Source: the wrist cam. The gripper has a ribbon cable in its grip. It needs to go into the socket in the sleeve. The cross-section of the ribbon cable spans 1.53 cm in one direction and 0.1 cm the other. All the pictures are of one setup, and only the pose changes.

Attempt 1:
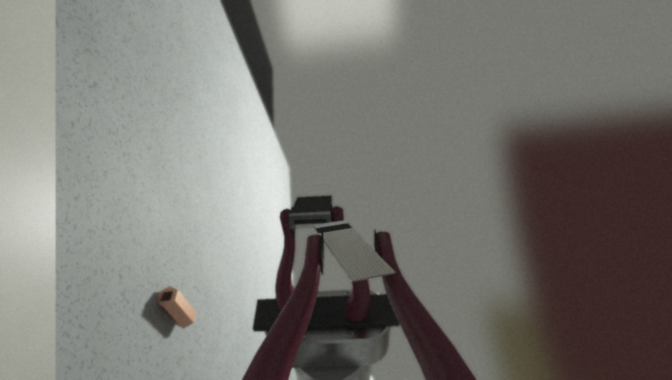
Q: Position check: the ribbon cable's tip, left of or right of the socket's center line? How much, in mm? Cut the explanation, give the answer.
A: Right, 10 mm

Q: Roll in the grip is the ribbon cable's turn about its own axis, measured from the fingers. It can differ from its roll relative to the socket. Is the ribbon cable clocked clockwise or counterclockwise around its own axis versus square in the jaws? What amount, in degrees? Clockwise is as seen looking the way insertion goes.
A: 0°

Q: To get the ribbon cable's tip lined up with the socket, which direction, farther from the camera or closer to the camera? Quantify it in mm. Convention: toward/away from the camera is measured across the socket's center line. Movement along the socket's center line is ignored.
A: Farther, 7 mm

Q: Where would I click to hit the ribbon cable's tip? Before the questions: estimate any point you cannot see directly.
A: x=329, y=223

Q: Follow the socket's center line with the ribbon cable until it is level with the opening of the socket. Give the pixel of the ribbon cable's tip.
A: x=330, y=212

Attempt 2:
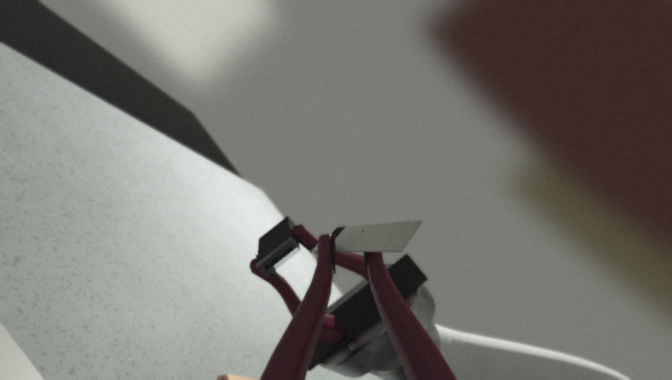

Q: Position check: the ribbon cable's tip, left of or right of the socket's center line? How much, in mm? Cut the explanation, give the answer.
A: Right, 22 mm

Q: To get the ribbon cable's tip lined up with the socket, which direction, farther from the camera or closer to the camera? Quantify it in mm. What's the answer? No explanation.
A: Farther, 9 mm

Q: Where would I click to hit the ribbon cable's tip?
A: x=322, y=239

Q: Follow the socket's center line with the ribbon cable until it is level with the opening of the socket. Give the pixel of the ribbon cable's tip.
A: x=320, y=233

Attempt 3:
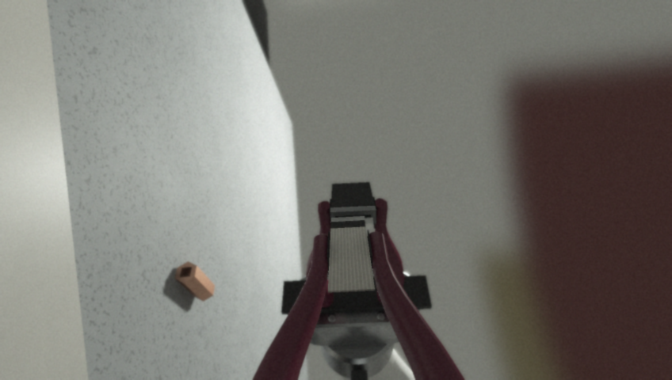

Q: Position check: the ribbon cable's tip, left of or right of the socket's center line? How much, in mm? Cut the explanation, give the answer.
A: Left, 3 mm

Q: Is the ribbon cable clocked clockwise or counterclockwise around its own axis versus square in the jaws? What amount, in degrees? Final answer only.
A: Counterclockwise, 1°

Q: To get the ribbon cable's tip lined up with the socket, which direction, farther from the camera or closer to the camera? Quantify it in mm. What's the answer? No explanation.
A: Farther, 1 mm

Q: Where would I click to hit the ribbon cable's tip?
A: x=347, y=217

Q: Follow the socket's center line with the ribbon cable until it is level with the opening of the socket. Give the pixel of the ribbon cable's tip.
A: x=347, y=215
